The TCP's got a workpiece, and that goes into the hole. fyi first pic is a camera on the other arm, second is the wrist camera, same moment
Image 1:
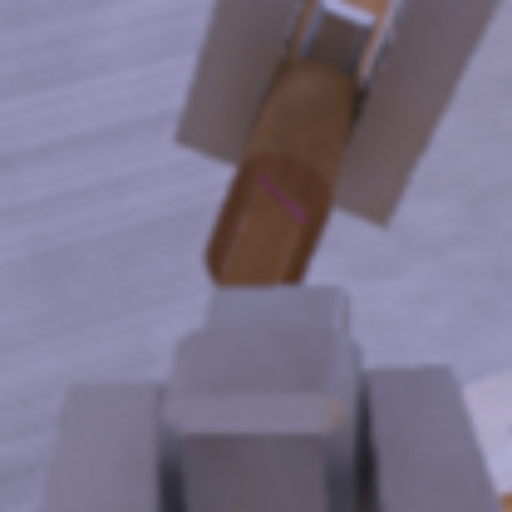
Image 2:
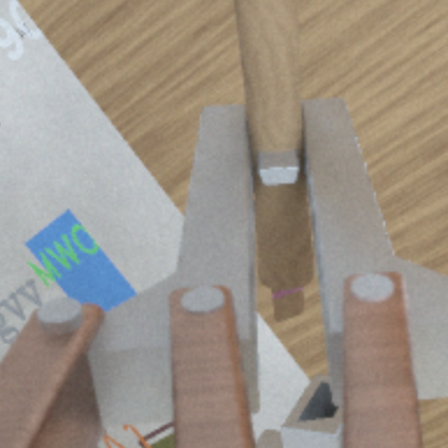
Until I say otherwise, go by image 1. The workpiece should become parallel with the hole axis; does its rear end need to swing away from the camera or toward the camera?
away

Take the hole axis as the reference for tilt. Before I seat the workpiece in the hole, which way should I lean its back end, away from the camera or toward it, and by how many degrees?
Away from the camera, by 7 degrees.

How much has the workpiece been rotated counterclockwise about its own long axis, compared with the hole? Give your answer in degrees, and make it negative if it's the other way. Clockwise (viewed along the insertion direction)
23

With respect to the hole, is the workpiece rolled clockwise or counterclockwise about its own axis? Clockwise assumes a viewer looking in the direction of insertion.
counterclockwise

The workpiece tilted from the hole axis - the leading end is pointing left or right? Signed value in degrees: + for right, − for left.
-3

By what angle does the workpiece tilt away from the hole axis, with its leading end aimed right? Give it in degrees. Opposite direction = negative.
-3

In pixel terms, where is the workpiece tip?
(252, 278)

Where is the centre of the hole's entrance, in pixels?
(285, 390)

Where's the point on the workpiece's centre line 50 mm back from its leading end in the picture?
(332, 37)

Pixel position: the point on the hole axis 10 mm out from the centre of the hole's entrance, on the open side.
(294, 337)

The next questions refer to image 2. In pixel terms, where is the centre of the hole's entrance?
(324, 402)

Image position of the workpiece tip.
(288, 304)

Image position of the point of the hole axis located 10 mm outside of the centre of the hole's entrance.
(319, 353)

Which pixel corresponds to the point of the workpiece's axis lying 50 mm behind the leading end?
(267, 19)

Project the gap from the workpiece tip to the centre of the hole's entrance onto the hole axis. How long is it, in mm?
20 mm

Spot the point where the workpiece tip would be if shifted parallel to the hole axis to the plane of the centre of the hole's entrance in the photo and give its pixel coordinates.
(299, 403)

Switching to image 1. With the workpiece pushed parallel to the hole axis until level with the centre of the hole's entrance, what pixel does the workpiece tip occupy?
(229, 378)

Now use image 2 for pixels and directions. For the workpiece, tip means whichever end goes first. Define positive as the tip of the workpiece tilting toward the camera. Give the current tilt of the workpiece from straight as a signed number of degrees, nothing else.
-8

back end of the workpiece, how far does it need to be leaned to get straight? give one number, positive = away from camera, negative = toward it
+8°

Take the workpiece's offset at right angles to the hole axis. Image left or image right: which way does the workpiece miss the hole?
Image left
